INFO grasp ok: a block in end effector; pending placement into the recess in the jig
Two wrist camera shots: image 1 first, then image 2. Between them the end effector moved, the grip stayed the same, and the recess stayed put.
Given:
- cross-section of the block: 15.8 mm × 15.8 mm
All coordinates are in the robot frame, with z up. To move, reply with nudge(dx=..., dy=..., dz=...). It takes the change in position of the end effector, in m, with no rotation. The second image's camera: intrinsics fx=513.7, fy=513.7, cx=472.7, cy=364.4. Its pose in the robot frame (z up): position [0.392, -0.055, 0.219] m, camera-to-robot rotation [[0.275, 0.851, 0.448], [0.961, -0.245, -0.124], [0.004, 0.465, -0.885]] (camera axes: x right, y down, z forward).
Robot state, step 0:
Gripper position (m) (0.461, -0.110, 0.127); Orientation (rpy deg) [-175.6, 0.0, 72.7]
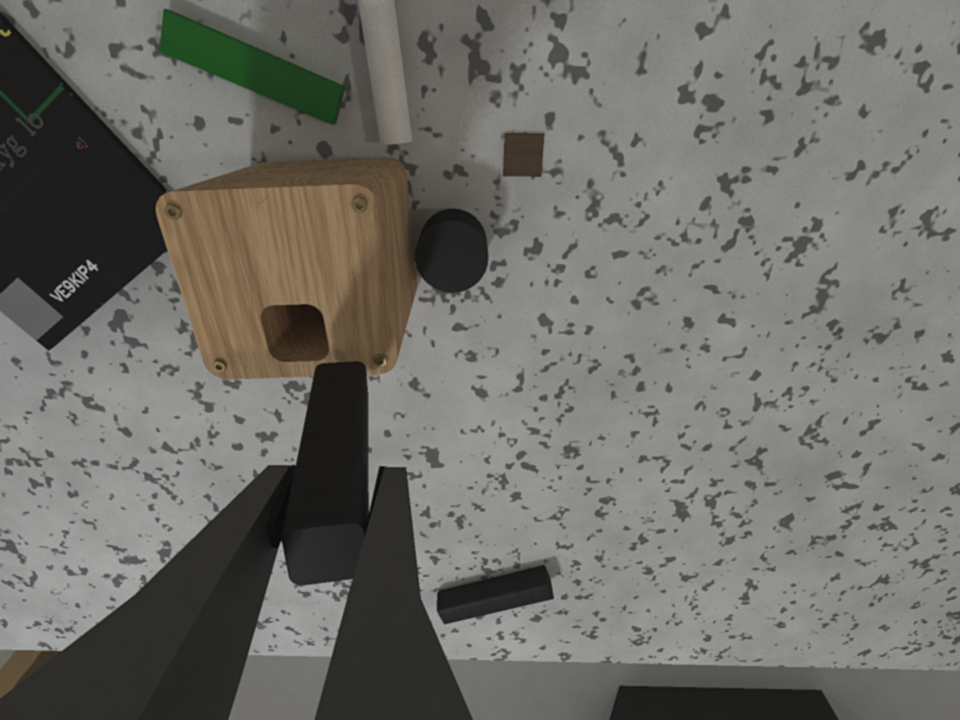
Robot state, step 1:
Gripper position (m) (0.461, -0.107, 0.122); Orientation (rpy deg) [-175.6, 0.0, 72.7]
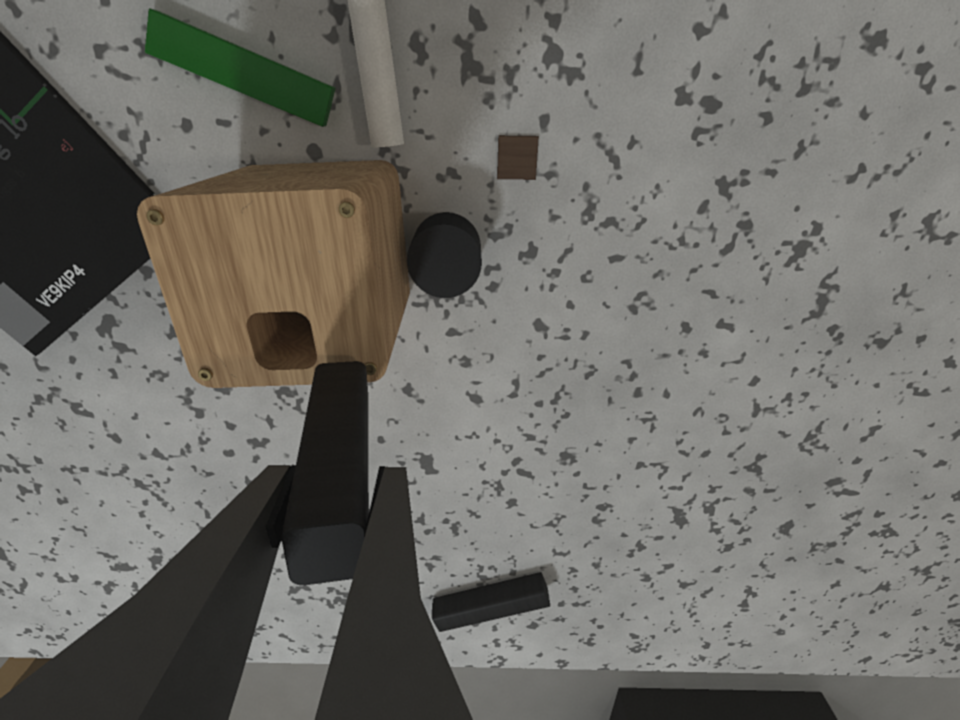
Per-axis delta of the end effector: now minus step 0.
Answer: (0.000, 0.003, -0.005)

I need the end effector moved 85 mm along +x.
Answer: nudge(dx=0.085, dy=0.000, dz=0.000)
